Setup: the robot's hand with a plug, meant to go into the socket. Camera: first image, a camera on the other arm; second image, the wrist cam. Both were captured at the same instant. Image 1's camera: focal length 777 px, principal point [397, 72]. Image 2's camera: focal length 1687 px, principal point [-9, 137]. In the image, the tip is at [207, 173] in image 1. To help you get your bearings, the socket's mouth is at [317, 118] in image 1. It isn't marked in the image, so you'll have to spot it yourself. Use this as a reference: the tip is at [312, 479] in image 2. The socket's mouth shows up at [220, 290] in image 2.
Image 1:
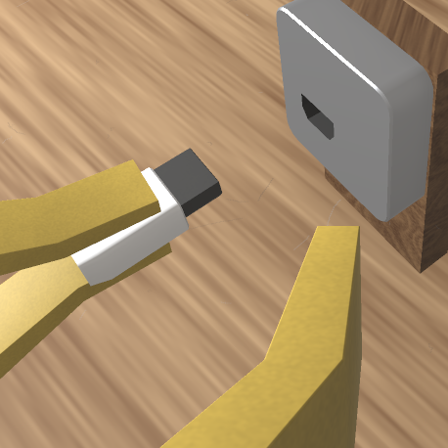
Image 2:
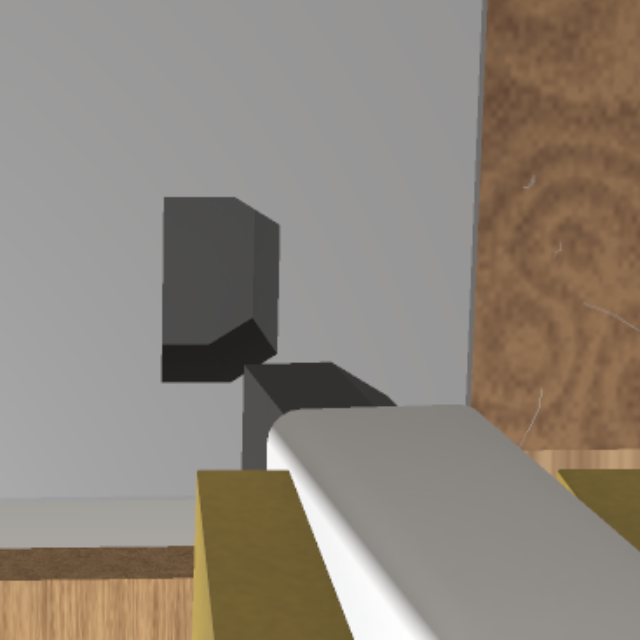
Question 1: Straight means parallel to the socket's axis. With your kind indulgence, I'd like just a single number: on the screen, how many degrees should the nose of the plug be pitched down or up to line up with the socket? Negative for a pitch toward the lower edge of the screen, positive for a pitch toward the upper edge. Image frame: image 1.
-2°

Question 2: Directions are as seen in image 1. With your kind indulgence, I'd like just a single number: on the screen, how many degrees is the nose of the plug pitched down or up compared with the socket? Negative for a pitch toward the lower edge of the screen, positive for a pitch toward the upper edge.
+2°

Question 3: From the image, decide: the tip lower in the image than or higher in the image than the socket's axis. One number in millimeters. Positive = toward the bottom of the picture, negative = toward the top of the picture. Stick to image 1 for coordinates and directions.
-2.9

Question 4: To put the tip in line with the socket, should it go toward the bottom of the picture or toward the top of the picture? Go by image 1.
down

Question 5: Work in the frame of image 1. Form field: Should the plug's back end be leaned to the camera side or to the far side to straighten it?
The back end should be leaned 3° to the camera side.

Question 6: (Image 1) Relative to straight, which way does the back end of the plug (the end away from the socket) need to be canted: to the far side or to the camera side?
Camera side

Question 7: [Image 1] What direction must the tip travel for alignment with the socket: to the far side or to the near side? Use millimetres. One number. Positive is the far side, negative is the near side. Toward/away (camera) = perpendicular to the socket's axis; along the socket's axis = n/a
-2.3

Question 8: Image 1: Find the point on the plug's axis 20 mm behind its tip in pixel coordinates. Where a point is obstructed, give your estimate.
[152, 208]

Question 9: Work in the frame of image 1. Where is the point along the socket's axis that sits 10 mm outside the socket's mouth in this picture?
[294, 132]

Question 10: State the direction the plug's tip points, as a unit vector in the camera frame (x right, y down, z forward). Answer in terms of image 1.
[0.76, -0.49, 0.43]

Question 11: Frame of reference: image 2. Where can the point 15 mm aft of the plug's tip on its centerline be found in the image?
[376, 564]

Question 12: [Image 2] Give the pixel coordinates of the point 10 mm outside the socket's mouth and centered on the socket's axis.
[238, 317]

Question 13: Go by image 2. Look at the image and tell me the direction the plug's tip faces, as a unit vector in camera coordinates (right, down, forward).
[-0.09, -0.16, 0.98]

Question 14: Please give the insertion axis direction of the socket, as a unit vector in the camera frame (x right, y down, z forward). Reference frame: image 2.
[-0.02, -0.15, 0.99]

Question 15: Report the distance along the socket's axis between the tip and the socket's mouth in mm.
41.9 mm

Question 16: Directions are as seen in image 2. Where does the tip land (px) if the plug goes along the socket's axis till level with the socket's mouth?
[220, 327]

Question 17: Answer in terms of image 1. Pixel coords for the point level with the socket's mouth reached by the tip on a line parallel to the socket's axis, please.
[311, 113]
